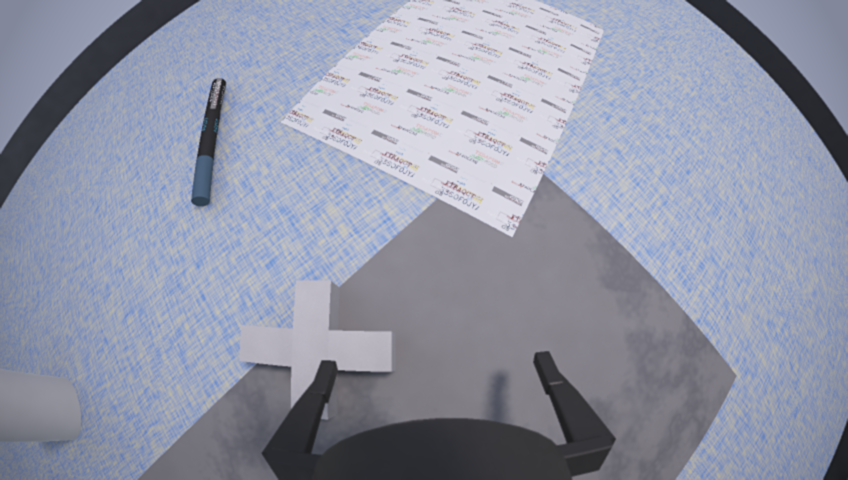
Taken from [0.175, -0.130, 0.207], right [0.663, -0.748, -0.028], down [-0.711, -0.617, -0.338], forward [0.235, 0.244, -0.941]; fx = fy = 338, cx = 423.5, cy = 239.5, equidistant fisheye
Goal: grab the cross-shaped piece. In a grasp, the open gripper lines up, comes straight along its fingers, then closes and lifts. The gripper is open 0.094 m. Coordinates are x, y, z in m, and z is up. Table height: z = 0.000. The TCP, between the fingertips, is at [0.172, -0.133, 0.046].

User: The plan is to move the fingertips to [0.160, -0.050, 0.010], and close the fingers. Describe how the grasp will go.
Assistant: It's held firmly, and lifts cleanly.

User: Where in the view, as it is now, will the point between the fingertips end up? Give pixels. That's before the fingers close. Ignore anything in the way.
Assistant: [320, 285]

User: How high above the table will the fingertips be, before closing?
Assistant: 0.010 m

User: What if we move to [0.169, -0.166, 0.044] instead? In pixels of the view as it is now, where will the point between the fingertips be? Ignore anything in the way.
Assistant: [483, 412]

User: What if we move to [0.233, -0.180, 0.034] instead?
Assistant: [575, 329]
